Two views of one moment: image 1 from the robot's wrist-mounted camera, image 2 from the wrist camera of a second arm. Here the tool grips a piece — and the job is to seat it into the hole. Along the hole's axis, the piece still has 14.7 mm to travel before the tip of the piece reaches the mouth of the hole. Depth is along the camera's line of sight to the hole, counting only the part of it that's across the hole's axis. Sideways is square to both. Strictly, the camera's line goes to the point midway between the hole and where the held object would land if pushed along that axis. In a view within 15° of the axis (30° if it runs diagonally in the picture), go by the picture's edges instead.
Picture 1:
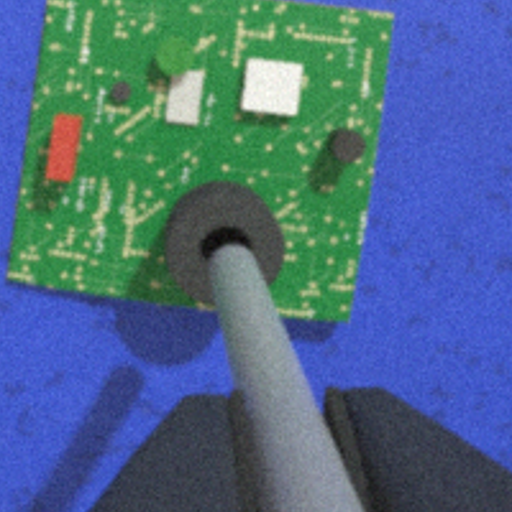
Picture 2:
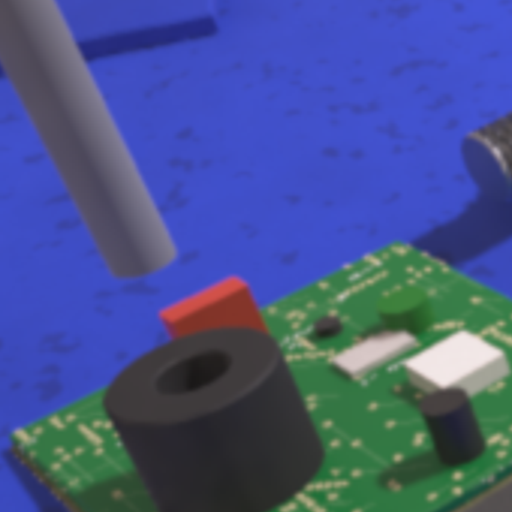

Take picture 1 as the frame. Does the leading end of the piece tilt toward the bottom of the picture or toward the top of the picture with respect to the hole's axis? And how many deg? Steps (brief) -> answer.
Leading end at (232, 267)
50 mm back along its center line: (269, 386)
If it were straight, that would be at (269, 378)
The difference has a component of 8.3 px toward the bottom of the picture
At about 9.03 px/mm, that's 8.3 / 9.03 = 0.9 mm
Its tail end leans asin(0.9 / 50) = 1° that way, so its leading end points toward the top of the picture
Answer: Up, 1°
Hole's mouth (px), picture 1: (225, 251)
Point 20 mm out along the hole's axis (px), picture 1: (234, 279)
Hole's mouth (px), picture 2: (191, 371)
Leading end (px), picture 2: (143, 261)
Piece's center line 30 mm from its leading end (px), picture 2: (15, 8)
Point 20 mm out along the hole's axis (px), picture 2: (119, 222)
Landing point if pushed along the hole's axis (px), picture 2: (195, 369)
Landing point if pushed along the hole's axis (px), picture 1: (225, 247)
